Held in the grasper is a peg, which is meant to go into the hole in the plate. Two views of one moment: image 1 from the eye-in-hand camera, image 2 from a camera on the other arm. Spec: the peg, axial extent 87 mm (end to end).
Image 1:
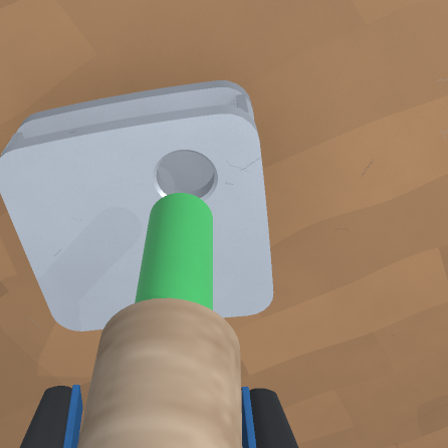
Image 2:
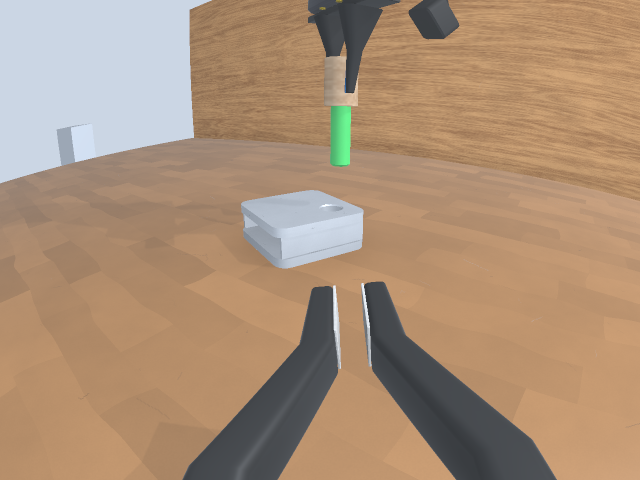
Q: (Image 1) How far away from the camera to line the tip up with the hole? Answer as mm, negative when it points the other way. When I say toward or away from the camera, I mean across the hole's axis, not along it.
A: 7.8
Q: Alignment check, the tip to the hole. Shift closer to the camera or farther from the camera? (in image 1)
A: farther
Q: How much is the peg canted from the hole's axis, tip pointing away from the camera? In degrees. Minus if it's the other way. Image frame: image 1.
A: 1
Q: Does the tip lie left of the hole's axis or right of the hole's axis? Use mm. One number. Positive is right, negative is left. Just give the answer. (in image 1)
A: -0.5
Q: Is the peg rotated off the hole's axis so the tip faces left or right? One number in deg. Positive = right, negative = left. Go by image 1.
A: 1
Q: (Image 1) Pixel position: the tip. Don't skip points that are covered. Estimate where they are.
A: [181, 217]
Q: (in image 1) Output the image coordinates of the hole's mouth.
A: [185, 178]
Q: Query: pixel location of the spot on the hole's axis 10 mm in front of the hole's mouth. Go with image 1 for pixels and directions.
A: [184, 194]
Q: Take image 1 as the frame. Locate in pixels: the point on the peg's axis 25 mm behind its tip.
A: [176, 275]
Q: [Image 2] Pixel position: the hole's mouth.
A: [331, 207]
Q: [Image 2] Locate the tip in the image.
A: [339, 165]
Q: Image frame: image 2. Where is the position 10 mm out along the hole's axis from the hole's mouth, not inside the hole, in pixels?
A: [331, 196]
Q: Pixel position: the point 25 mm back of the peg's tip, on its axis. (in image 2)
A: [340, 135]
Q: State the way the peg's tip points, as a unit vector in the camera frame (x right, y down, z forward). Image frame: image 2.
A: [-0.01, 0.93, 0.36]
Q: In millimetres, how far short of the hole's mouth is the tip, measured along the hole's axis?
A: 35.3 mm
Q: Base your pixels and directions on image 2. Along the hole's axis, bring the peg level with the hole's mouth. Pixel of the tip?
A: [339, 206]
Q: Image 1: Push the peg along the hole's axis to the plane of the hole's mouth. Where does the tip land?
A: [184, 156]
